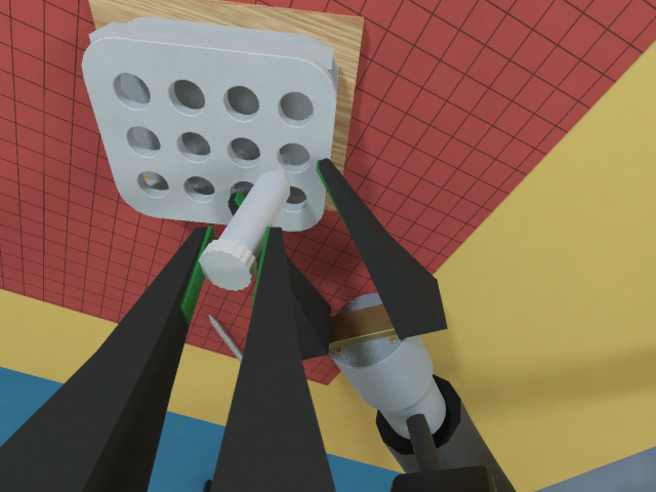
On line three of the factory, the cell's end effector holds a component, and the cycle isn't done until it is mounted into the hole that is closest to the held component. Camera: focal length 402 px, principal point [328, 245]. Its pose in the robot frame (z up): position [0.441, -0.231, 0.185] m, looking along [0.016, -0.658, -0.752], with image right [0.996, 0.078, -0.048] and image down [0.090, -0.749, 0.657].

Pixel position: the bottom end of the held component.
[282, 171]
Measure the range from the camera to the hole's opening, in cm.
19.0 cm
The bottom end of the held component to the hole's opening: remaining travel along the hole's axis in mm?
13.9 mm
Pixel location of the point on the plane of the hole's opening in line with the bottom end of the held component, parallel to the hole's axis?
[286, 156]
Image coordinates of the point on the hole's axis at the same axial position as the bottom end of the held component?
[290, 174]
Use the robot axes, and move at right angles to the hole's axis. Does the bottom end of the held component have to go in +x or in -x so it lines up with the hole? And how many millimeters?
+x, 3.2 mm
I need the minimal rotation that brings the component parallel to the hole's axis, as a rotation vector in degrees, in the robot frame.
[-1, 9, 0]
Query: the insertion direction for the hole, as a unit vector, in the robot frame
[0.00, 0.00, -1.00]
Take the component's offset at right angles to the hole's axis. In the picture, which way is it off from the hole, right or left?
left
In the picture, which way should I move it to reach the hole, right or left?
right
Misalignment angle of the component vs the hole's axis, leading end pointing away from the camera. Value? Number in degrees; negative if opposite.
-3
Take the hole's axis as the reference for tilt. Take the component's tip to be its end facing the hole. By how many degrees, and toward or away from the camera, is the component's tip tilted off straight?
3 degrees, toward the camera.
